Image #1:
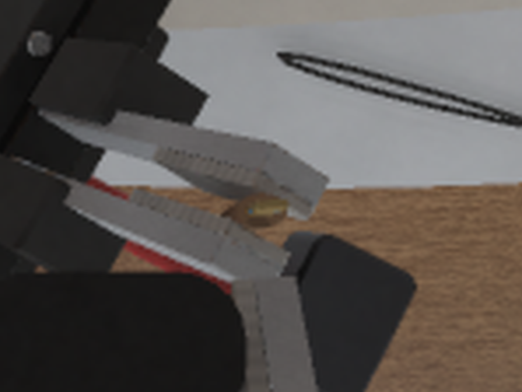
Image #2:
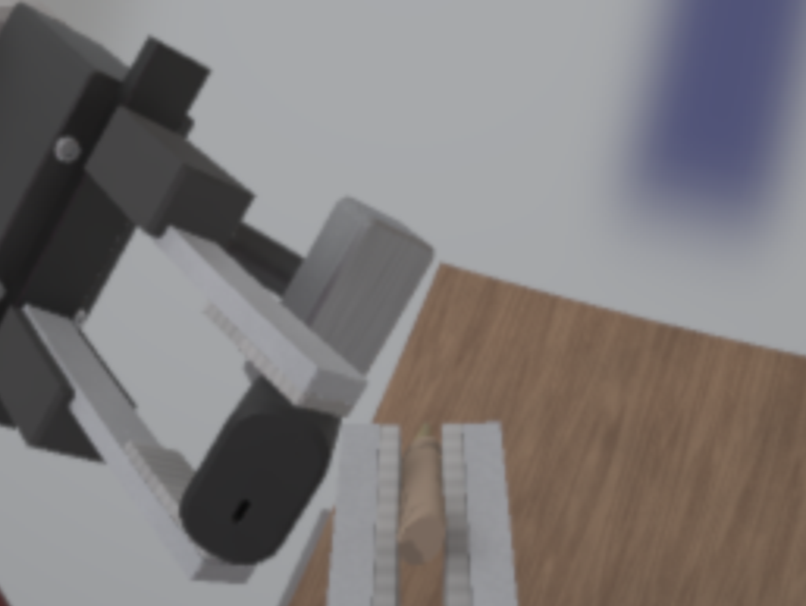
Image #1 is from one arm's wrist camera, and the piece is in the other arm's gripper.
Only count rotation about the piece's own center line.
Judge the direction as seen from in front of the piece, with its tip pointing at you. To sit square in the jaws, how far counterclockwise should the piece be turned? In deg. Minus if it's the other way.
-29
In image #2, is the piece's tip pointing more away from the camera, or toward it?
away
